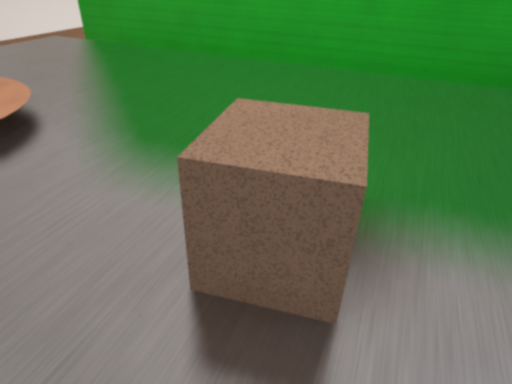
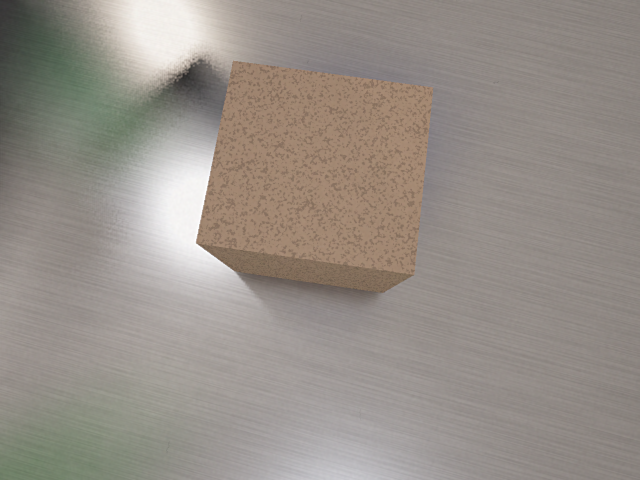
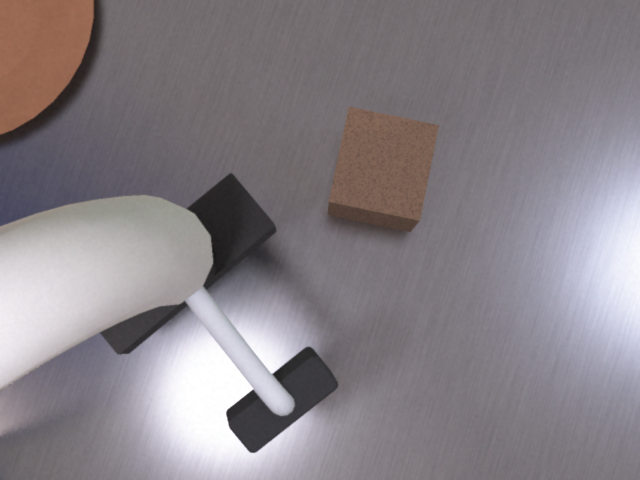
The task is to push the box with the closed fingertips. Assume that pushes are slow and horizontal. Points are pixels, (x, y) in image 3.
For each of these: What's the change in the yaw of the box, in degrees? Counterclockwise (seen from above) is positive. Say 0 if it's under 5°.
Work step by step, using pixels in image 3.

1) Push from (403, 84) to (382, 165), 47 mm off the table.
Center of mass: (380, 172)
The line of the push goes through the center of mass.
That leaves almost no lever to turn it.
Answer: 0
